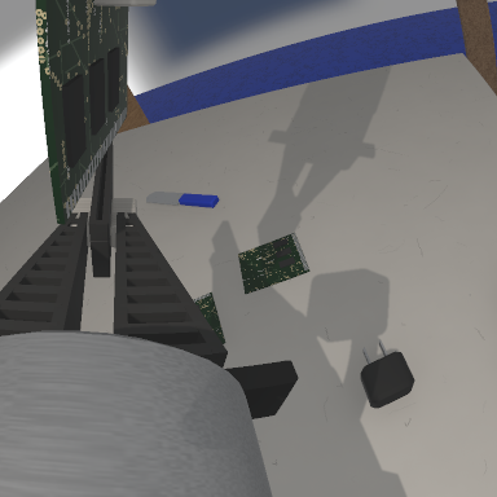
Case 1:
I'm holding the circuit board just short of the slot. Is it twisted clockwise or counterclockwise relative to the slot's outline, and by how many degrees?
Clockwise, 13 degrees.

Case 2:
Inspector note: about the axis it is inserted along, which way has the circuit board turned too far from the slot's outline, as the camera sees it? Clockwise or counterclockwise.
clockwise

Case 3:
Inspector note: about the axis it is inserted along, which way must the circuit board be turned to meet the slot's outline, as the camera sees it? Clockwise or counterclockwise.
counterclockwise

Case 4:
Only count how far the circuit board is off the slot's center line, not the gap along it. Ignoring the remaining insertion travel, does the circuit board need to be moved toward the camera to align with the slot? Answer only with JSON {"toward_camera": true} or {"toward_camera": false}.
{"toward_camera": false}

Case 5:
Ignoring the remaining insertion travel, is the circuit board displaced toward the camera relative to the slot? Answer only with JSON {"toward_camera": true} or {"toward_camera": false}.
{"toward_camera": true}

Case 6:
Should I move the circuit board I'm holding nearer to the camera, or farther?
I should move it farther.
